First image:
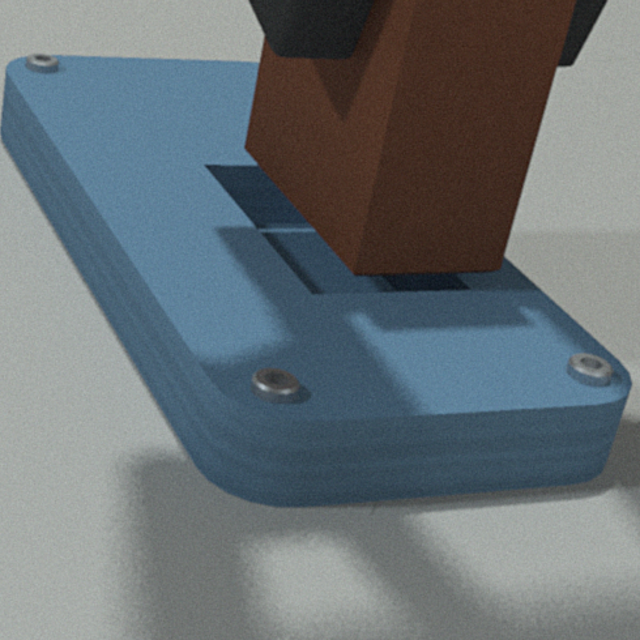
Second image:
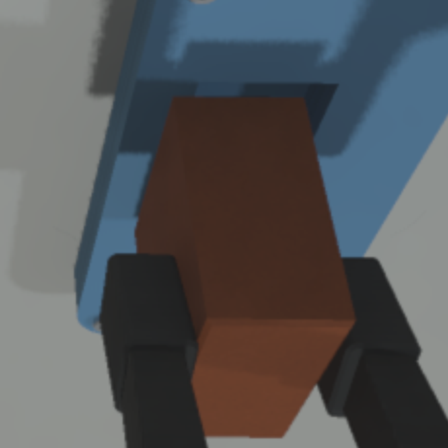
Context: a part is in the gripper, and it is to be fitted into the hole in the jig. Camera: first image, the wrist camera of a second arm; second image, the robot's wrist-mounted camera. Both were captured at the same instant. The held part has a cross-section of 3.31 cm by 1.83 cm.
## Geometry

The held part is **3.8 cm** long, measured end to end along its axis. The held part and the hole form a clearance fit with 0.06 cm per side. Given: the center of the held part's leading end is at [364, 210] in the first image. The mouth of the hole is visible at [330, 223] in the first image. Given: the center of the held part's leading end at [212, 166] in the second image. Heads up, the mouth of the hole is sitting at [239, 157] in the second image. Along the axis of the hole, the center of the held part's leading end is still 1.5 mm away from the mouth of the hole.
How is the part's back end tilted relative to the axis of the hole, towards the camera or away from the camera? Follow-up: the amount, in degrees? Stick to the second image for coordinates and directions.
Towards, 1°
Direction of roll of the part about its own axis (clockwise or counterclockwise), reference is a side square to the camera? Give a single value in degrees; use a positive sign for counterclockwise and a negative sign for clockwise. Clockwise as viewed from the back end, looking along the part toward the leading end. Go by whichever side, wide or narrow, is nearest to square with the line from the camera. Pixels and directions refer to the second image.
-18
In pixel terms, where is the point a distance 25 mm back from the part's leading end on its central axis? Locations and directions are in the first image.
[410, 5]
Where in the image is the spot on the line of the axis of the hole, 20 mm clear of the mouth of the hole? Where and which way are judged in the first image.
[364, 60]
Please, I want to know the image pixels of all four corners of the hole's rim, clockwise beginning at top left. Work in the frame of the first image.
[203, 164], [344, 165], [471, 290], [312, 294]
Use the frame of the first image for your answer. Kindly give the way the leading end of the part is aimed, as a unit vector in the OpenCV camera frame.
[-0.15, 0.86, 0.49]
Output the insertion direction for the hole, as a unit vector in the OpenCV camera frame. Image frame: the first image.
[-0.15, 0.87, 0.48]
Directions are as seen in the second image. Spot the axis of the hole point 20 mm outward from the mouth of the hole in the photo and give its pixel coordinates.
[258, 267]
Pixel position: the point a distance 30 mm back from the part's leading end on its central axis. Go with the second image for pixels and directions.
[241, 336]
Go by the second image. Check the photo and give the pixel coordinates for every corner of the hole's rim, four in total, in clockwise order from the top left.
[199, 81], [339, 83], [274, 221], [155, 220]
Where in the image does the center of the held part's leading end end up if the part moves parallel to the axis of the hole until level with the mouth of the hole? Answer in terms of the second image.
[210, 158]
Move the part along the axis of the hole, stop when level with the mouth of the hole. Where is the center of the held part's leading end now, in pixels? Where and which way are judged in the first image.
[361, 222]
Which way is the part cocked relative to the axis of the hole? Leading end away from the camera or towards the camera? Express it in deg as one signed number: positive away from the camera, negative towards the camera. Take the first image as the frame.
+1
